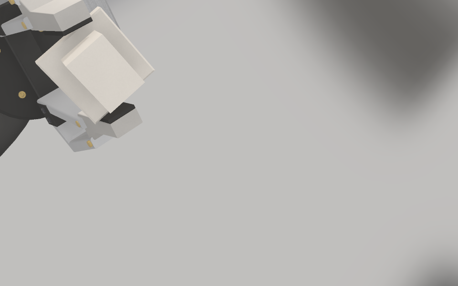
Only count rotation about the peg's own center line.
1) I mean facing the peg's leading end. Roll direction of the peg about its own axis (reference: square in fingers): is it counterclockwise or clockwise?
counterclockwise
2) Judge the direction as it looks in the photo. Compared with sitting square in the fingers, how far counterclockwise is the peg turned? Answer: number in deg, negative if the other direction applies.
+16
